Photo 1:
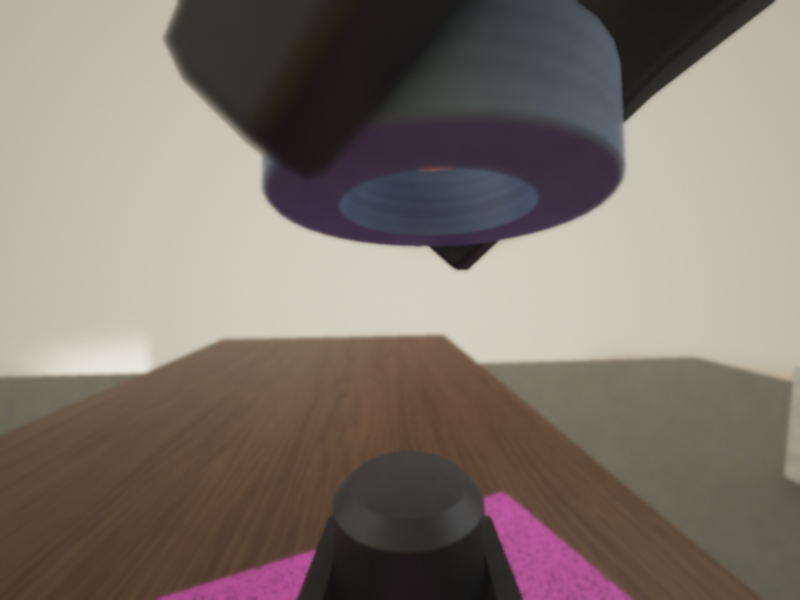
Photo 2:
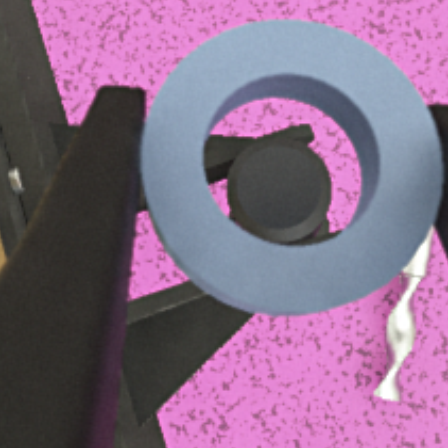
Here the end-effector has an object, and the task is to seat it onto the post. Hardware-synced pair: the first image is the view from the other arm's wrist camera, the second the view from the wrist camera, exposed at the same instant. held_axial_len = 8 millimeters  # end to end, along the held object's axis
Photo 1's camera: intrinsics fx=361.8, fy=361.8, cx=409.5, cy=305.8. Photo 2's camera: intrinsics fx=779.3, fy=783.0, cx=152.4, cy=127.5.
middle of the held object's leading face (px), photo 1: [436, 210]
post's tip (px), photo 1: [408, 479]
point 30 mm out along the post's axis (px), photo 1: [404, 202]
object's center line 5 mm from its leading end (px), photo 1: [436, 161]
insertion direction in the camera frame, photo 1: [0.01, 1.00, 0.09]
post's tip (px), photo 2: [278, 187]
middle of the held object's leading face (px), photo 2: [279, 175]
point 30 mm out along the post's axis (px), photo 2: [279, 144]
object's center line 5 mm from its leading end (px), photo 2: [286, 165]
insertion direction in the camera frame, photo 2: [0.15, 0.24, 0.96]
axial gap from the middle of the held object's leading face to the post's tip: 28.9 mm
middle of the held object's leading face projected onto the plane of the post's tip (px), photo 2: [278, 209]
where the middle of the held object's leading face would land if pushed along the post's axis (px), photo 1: [438, 485]
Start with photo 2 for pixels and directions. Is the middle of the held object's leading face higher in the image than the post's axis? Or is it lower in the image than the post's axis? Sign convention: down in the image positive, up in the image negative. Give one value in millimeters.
3.4
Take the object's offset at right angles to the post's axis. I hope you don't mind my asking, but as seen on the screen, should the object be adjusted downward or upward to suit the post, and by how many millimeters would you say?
Upward, 3.4 mm
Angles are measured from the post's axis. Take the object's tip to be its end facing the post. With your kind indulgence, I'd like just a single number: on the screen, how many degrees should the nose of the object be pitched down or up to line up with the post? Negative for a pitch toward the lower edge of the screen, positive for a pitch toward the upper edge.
+3°
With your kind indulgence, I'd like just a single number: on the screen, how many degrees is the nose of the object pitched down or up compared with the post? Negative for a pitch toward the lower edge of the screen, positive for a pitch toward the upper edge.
-3°
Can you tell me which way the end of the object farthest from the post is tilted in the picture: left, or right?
Right
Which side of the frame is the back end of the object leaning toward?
Right
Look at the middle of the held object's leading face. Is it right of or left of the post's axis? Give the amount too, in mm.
0.2 mm left
